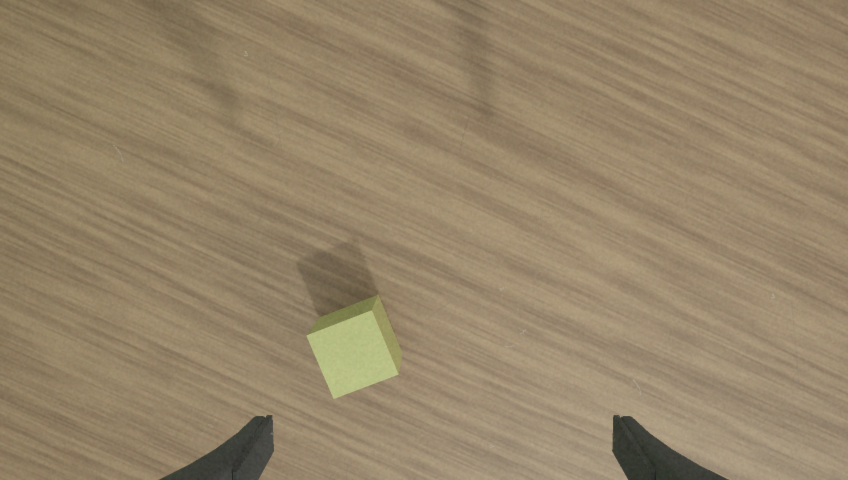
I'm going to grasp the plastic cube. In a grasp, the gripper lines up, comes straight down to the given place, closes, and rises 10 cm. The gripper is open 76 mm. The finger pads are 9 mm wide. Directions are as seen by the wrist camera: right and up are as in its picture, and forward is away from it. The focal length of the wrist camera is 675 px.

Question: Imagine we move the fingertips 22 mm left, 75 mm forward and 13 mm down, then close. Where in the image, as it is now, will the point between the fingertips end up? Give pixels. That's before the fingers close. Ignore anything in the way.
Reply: (369, 408)

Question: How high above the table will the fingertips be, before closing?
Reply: 10 mm

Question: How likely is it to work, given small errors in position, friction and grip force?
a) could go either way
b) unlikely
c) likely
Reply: b

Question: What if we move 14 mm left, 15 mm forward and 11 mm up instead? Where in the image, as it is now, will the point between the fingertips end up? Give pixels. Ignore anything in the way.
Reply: (384, 369)

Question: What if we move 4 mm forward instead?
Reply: (441, 428)

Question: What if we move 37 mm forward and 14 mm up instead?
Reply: (438, 346)

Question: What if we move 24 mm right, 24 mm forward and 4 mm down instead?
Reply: (531, 422)

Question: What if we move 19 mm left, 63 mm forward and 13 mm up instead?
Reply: (375, 335)

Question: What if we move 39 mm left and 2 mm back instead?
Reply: (265, 435)

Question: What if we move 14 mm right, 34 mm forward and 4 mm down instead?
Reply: (488, 412)

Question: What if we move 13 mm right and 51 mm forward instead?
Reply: (480, 384)
